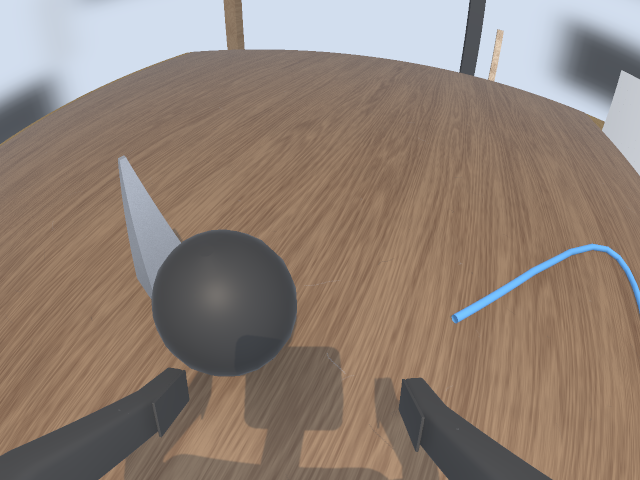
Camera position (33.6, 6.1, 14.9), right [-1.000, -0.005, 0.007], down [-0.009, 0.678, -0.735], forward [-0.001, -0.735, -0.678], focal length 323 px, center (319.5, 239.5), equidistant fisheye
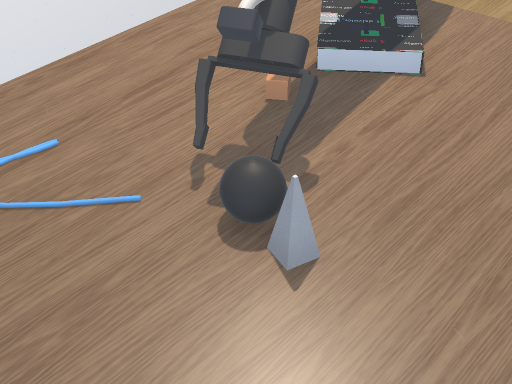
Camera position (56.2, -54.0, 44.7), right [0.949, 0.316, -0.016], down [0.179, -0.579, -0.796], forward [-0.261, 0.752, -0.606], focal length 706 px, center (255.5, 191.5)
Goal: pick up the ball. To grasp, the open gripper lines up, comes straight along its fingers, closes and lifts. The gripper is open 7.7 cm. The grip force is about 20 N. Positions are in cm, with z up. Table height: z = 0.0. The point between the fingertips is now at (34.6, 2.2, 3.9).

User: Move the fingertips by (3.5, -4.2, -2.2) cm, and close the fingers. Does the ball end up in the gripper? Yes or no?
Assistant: Yes

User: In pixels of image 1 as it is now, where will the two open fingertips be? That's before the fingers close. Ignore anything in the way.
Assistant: (159, 319) and (307, 329)

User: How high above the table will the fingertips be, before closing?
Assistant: 1.7 cm

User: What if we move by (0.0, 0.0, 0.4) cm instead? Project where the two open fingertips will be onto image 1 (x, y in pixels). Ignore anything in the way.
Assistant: (184, 381) and (402, 390)

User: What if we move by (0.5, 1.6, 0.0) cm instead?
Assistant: (166, 423) and (389, 439)
